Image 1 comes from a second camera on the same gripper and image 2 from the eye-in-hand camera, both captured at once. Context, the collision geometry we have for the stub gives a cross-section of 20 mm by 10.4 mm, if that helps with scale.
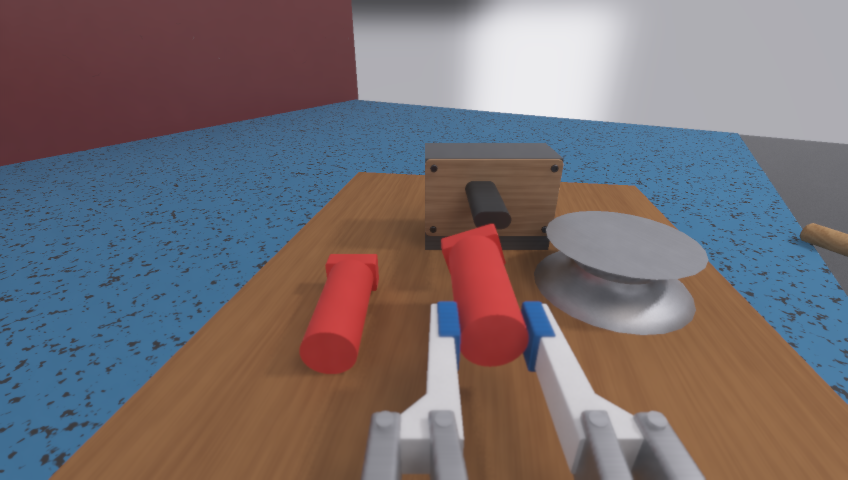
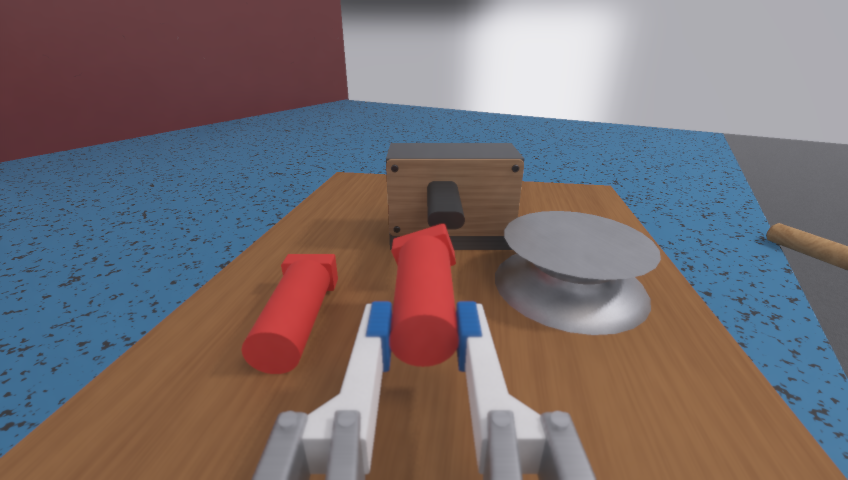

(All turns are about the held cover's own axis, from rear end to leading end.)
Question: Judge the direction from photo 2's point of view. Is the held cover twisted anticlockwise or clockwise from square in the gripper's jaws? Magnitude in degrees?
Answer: 19 degrees anticlockwise

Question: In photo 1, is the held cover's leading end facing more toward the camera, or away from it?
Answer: Away

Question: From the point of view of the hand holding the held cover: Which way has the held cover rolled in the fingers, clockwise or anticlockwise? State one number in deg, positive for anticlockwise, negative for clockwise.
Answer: 19
